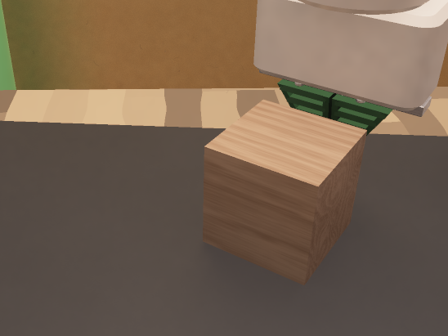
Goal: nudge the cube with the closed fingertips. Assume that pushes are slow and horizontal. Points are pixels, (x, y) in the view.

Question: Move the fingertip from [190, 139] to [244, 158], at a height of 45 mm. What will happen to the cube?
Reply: It slides, and turns counterclockwise by about 10° (seen from above).

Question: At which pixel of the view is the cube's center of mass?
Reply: [282, 187]

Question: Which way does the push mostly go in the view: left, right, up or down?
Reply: right
